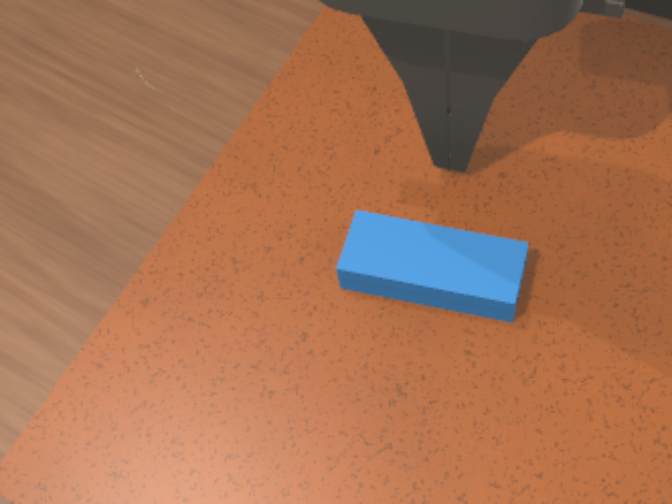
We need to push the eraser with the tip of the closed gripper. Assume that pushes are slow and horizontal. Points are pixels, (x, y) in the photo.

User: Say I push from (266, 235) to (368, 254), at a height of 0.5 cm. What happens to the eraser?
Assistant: It slides along with almost no turn.
